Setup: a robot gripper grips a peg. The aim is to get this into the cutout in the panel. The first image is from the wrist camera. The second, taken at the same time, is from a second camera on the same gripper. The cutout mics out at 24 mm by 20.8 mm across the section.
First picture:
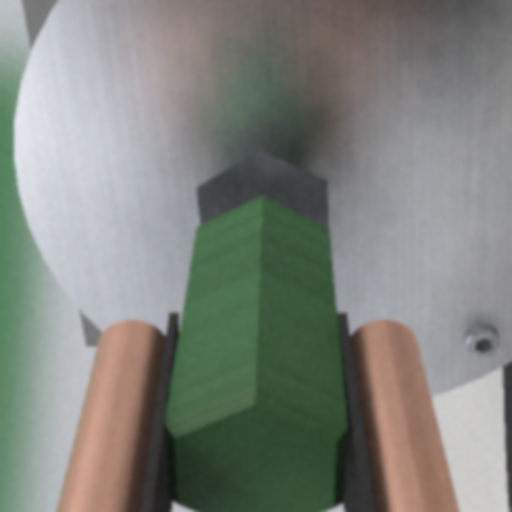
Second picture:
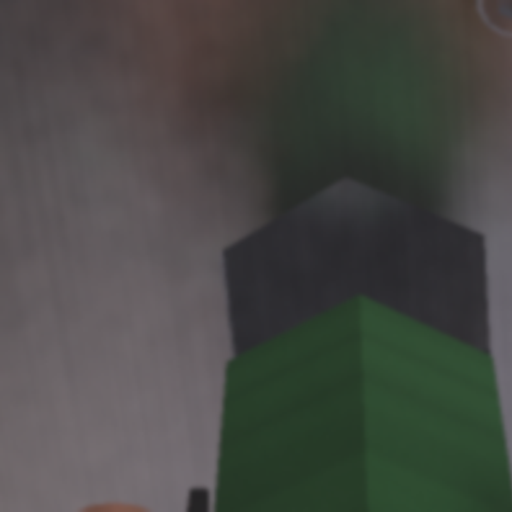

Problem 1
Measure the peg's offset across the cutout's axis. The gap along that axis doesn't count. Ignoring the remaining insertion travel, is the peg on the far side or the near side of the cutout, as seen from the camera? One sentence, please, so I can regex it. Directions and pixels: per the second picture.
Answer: It is on the far side.
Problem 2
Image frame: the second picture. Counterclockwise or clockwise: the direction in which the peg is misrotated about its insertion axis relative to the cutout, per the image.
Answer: clockwise
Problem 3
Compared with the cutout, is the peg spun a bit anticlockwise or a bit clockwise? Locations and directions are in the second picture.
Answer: clockwise
